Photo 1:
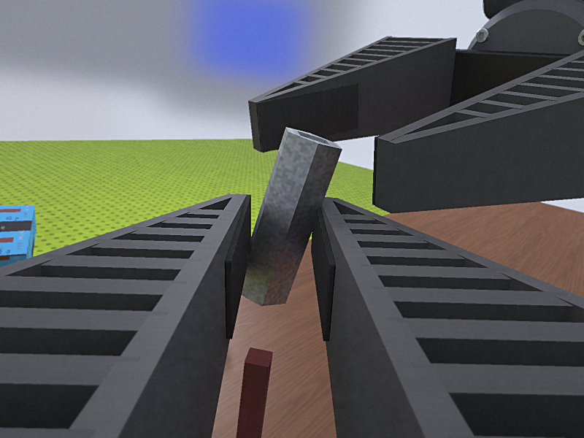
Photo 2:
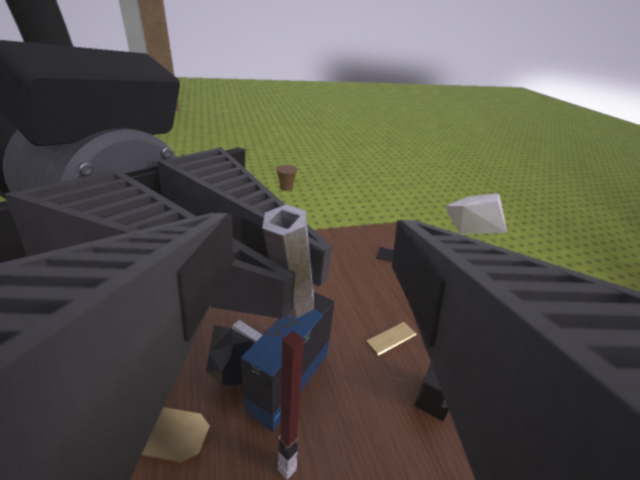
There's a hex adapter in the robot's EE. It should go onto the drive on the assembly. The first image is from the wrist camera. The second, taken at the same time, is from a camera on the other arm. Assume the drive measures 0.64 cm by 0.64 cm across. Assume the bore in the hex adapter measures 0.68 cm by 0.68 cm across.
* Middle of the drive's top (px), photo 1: (259, 356)
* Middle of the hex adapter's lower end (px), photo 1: (261, 291)
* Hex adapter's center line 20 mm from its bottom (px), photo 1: (286, 218)
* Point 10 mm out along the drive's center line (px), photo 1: (263, 323)
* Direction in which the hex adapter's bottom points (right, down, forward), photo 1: [-0.31, 0.90, 0.31]
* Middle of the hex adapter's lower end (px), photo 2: (297, 302)
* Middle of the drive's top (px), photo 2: (293, 339)
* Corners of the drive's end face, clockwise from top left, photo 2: (281, 339), (293, 330), (304, 339), (292, 349)
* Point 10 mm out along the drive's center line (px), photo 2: (293, 321)
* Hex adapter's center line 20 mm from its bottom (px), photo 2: (291, 264)
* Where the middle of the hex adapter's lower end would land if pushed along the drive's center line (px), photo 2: (295, 337)
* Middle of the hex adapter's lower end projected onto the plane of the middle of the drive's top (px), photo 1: (253, 356)
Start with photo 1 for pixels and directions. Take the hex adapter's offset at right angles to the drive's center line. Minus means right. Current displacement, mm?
1.5 mm
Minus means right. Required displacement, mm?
-1.5 mm
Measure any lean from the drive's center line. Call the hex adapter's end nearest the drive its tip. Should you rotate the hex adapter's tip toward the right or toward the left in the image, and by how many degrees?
Toward the right, 11°
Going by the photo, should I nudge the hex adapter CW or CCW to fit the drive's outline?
Nudge it 13° CW.
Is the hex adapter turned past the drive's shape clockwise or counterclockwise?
counterclockwise
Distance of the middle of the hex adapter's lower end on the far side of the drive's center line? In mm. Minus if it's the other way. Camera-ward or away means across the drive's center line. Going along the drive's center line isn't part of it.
0.1
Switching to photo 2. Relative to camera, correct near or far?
Near
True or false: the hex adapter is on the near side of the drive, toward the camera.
False
